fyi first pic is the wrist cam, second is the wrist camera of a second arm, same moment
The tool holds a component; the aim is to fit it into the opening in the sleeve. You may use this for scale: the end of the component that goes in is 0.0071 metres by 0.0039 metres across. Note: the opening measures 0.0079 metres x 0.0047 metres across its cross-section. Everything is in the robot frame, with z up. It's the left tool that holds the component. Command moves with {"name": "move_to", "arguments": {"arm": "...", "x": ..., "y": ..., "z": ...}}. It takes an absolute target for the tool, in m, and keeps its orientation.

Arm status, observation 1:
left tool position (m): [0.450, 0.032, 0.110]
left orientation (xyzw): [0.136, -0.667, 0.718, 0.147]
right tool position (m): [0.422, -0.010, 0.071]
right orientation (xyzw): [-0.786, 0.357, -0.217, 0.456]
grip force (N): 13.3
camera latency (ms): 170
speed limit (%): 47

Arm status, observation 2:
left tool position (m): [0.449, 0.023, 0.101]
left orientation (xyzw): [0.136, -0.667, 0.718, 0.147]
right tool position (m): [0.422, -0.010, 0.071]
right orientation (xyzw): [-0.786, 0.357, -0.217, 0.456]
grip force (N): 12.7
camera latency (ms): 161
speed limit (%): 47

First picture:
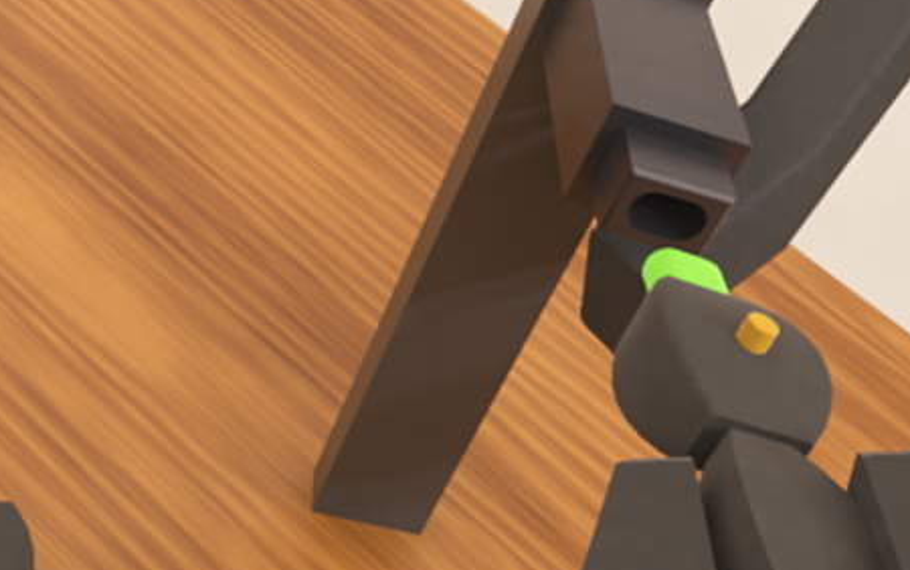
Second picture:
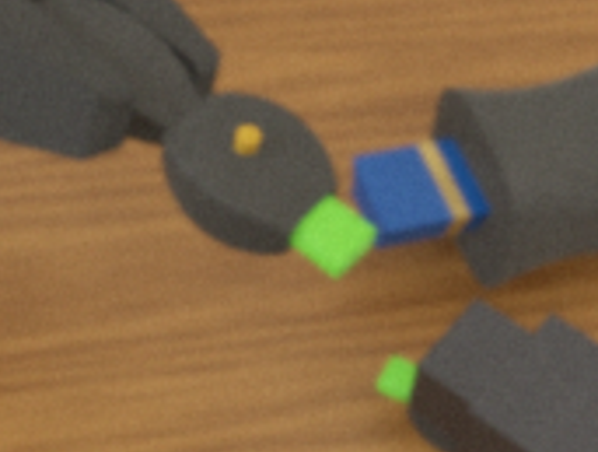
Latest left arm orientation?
[0.136, -0.667, 0.718, 0.147]
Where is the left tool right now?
[0.449, 0.023, 0.101]
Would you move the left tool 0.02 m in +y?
{"name": "move_to", "arguments": {"arm": "left", "x": 0.449, "y": 0.043, "z": 0.101}}
